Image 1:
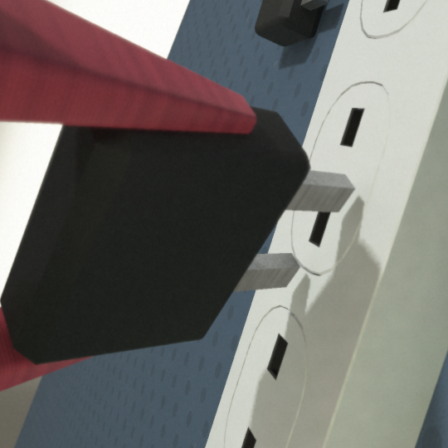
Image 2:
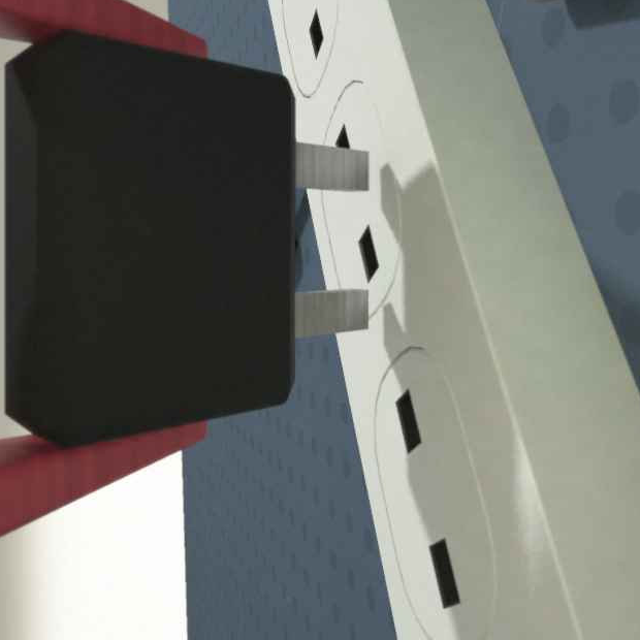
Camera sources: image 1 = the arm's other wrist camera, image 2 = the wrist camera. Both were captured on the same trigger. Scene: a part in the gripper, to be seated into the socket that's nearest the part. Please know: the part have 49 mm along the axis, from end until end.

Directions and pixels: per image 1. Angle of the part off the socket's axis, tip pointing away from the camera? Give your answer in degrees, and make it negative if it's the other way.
18

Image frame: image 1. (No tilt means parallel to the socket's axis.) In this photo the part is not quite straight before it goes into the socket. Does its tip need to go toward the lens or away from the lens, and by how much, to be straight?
Toward the lens, 18°

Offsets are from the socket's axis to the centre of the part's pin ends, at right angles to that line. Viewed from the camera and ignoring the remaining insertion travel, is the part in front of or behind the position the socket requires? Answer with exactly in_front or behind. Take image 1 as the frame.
in_front

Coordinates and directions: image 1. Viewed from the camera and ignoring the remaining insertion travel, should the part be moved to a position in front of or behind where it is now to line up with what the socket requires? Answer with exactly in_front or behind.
behind

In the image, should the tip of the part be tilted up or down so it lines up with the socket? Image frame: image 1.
down

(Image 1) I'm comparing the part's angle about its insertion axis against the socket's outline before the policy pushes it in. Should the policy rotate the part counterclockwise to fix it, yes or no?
Yes.

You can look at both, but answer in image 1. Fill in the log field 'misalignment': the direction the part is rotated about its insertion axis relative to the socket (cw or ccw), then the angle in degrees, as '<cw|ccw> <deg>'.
cw 32
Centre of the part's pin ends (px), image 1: [316, 233]
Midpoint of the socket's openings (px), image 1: [335, 176]
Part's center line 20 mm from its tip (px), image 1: [229, 233]
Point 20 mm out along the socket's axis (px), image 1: [246, 145]
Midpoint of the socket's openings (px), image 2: [355, 200]
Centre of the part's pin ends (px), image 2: [362, 240]
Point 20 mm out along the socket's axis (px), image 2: [239, 199]
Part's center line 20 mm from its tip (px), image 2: [254, 239]
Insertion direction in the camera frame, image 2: [0.87, -0.02, 0.50]
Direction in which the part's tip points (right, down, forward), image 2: [0.63, 0.00, 0.77]
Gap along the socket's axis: 3.3 mm
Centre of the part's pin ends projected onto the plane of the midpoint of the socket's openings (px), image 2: [381, 239]
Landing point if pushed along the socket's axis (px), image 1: [330, 237]

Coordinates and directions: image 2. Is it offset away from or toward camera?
Toward
